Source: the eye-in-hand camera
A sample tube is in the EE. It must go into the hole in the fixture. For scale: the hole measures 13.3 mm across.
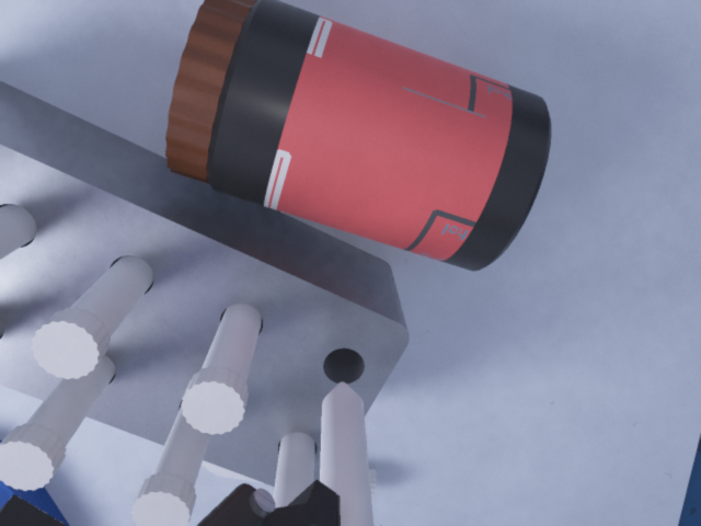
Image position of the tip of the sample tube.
[342, 386]
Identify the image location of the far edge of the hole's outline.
[344, 384]
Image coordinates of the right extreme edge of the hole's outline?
[364, 365]
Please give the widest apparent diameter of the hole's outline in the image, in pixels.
41 px
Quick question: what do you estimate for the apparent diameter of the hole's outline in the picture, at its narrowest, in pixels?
36 px
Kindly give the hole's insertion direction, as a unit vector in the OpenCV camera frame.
[-0.03, -0.36, 0.93]
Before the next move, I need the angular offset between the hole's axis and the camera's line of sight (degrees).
31 degrees
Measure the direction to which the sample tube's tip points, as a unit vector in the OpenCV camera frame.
[-0.03, -0.36, 0.93]
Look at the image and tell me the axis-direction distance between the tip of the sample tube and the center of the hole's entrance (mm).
11 mm
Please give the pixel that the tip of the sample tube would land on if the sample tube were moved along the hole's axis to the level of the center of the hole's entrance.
[341, 367]
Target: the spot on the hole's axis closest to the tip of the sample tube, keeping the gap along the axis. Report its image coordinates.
[344, 385]
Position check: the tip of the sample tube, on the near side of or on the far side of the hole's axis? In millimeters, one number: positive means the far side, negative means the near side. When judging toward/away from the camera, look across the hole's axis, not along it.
0
